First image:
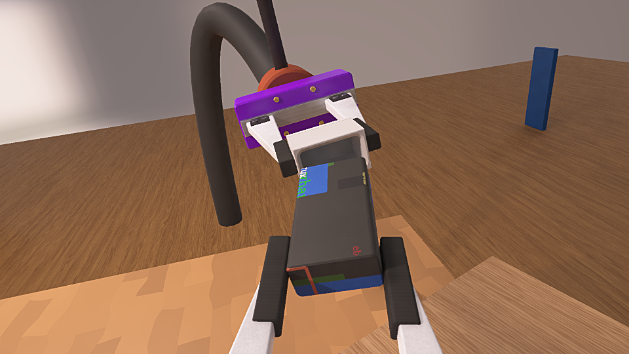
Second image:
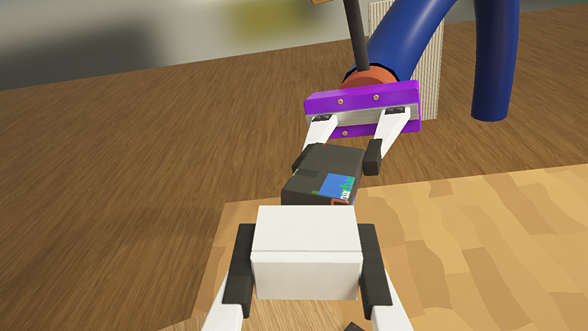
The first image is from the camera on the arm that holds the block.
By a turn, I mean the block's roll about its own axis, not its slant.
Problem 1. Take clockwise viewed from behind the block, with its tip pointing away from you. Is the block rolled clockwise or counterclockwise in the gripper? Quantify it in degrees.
13° counterclockwise
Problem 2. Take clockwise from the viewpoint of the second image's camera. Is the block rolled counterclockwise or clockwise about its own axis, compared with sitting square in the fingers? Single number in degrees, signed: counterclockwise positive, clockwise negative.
-13
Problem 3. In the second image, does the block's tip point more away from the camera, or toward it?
toward
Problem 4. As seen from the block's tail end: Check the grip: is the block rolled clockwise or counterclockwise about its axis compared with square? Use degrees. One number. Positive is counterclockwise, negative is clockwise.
13
